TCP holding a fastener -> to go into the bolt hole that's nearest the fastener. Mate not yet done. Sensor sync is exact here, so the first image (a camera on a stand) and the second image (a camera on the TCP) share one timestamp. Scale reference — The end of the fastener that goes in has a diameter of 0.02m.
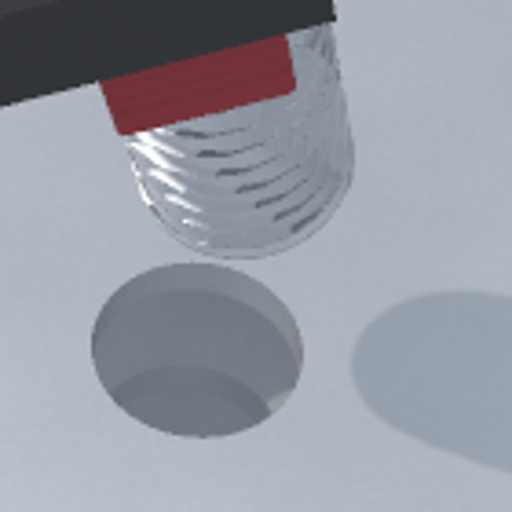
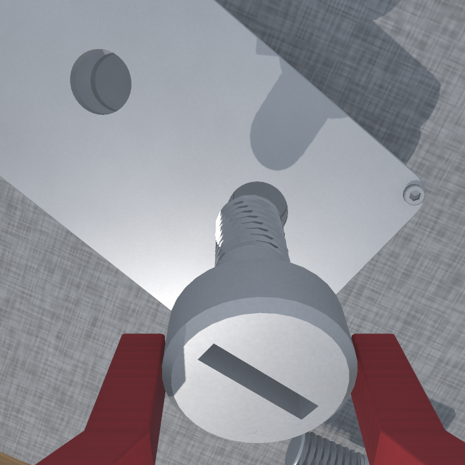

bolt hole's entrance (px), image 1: (197, 347)
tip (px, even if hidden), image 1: (247, 169)
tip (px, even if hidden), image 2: (249, 223)
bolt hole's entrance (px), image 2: (257, 211)
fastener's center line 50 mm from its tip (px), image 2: (256, 334)
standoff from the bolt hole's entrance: 27.1 mm
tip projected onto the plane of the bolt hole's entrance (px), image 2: (255, 203)
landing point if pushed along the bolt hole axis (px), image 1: (224, 337)

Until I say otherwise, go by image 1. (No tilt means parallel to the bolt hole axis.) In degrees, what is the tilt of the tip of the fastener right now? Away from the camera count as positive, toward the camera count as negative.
+10°

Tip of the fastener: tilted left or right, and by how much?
Right by 11°

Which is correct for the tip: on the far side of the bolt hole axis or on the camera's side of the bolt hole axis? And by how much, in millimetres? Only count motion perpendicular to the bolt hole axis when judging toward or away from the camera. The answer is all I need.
far side, 1.7 mm
